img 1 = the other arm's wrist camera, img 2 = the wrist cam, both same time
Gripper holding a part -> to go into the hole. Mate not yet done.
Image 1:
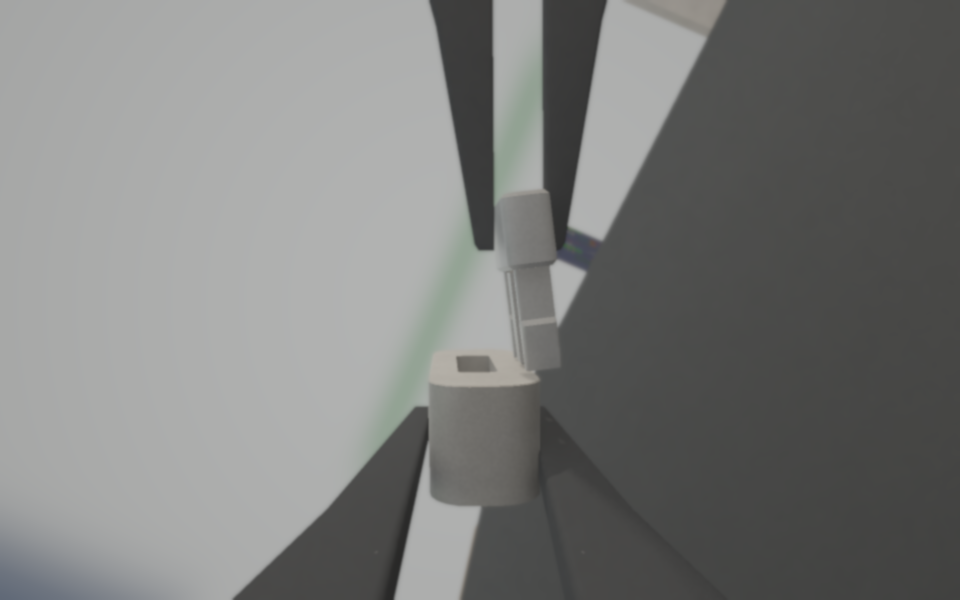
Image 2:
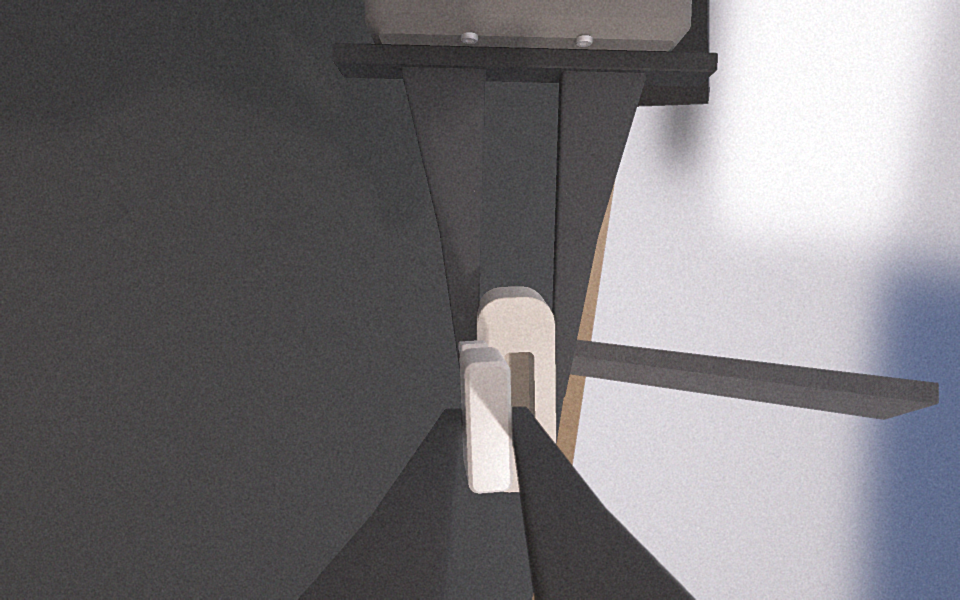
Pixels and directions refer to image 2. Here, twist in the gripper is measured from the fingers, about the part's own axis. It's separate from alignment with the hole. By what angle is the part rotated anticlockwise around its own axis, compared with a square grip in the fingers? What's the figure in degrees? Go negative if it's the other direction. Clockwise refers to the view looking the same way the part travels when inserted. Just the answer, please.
0

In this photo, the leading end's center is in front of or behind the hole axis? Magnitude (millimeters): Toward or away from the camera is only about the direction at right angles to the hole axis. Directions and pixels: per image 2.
7.1 mm in front

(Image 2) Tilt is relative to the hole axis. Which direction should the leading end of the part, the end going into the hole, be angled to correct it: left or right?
right

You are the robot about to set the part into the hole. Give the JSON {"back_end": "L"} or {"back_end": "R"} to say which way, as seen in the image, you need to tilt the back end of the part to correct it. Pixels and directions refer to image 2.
{"back_end": "L"}

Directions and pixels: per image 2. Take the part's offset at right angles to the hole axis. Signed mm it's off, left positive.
13.7 mm

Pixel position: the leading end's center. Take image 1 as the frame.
(535, 361)

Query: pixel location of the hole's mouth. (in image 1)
(474, 363)

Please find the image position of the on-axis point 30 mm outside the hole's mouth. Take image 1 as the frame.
(474, 241)

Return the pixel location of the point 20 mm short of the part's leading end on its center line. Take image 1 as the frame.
(525, 278)

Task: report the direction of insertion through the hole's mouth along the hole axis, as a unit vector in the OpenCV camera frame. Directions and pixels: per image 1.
[0.01, 1.00, 0.03]

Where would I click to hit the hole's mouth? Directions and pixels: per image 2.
(520, 399)

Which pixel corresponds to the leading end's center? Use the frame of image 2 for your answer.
(472, 382)

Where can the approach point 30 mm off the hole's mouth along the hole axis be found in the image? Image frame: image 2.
(528, 438)

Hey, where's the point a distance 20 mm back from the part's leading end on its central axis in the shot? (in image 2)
(480, 404)

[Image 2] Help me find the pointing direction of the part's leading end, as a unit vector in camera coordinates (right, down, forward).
[-0.12, -0.15, 0.98]

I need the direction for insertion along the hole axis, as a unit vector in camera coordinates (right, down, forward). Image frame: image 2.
[0.00, -0.16, 0.99]

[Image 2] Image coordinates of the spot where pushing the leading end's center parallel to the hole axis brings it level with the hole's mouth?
(472, 381)

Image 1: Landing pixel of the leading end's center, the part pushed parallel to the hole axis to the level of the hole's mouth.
(535, 365)

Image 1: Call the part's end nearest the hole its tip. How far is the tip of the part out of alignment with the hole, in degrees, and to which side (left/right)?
7 degrees, right

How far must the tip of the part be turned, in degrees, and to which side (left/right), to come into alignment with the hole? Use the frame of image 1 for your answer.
7 degrees, left
